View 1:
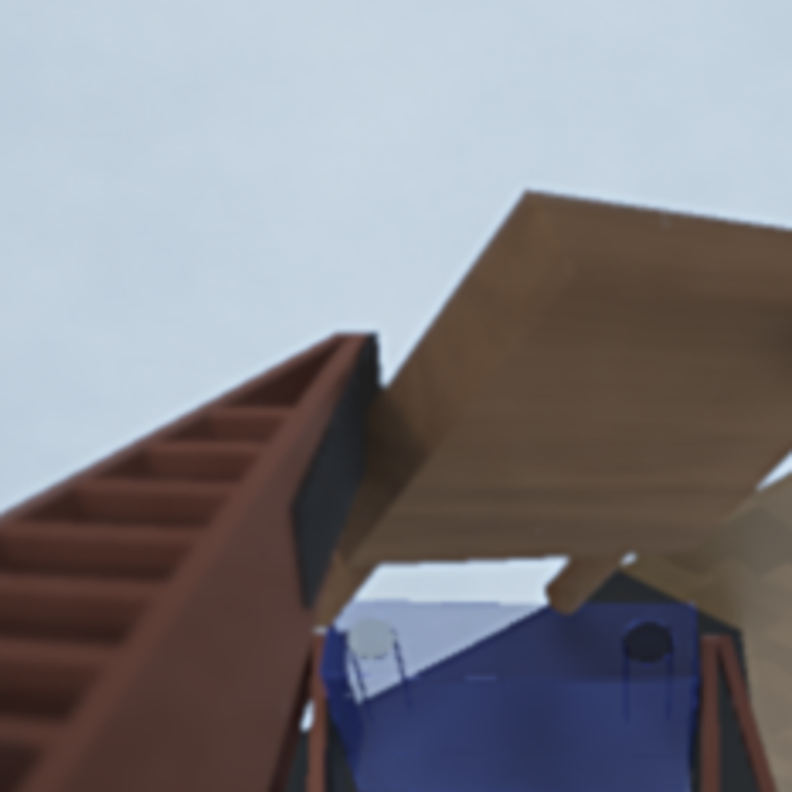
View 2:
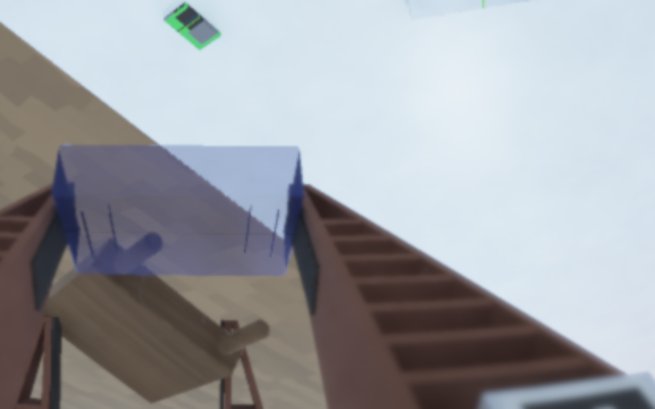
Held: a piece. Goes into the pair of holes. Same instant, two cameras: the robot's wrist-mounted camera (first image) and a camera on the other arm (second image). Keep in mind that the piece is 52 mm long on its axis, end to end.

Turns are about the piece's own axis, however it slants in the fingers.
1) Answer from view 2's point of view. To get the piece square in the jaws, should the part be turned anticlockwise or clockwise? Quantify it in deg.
27° anticlockwise
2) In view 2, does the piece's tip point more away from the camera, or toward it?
Toward
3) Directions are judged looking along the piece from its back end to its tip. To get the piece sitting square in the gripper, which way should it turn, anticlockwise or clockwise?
Clockwise
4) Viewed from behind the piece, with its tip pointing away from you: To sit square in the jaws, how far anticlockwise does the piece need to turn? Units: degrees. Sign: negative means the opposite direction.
-27
